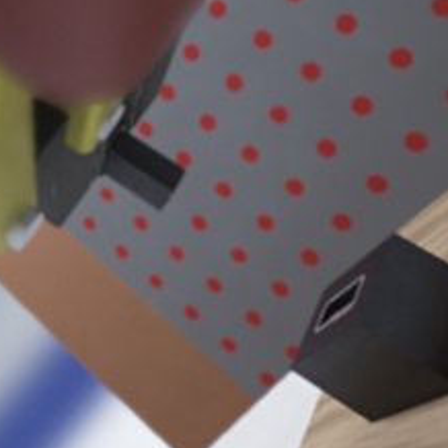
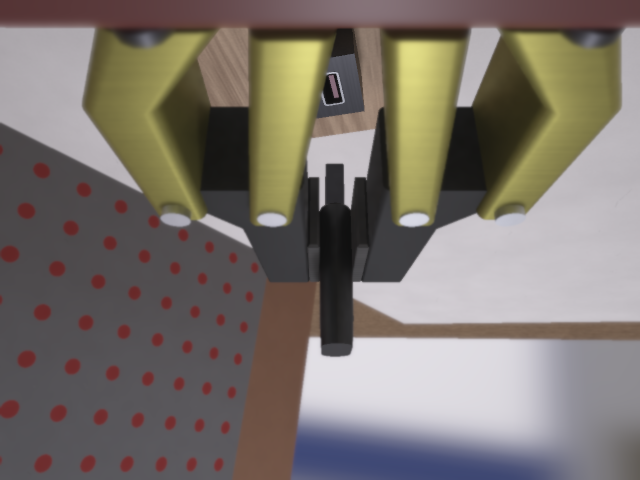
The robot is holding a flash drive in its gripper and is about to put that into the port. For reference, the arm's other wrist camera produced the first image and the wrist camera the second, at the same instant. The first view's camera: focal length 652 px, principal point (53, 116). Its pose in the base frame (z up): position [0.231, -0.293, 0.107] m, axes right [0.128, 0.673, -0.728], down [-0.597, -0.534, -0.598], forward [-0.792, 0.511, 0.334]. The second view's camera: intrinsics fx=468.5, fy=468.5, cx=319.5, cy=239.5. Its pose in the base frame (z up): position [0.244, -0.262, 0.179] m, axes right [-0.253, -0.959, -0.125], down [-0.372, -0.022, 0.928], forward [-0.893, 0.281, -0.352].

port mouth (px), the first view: (339, 304)
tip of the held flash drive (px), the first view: (173, 192)
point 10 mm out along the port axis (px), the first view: (280, 269)
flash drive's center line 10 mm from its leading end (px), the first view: (122, 158)
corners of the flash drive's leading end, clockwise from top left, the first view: (187, 169), (174, 192), (160, 213), (172, 191)
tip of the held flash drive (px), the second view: (333, 176)
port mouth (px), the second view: (330, 89)
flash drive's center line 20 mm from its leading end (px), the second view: (335, 247)
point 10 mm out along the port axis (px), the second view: (332, 118)
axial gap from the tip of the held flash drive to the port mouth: 30.6 mm
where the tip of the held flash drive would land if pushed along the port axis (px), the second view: (329, 81)
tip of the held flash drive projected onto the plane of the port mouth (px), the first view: (348, 298)
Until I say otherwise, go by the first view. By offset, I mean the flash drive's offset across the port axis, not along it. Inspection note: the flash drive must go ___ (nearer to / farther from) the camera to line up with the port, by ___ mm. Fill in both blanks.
Farther from, 2.9 mm
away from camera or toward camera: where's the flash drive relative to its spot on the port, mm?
toward camera, 2.9 mm
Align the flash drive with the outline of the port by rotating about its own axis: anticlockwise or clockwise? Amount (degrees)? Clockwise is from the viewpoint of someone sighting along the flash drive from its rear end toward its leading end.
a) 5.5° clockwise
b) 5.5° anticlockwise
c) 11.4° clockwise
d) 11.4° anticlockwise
d
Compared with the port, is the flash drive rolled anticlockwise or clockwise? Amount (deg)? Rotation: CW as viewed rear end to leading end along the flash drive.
clockwise, 11.4°
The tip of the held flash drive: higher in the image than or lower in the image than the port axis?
higher
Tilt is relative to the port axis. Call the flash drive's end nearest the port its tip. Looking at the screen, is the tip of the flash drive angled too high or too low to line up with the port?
Too low
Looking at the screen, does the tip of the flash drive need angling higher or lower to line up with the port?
Higher
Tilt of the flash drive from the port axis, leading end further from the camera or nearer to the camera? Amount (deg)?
further, 0.9°
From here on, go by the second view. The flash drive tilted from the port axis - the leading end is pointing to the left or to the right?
right
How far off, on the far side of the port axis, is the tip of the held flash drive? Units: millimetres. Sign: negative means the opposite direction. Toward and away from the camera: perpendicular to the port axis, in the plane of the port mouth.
-3.3
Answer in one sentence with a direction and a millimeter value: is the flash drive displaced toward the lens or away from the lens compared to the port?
It is displaced 3.3 mm toward the lens.
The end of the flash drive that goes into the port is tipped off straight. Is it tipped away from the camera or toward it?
away
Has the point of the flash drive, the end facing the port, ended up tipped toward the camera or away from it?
Away from it
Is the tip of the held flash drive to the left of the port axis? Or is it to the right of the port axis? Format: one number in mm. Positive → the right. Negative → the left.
-0.4
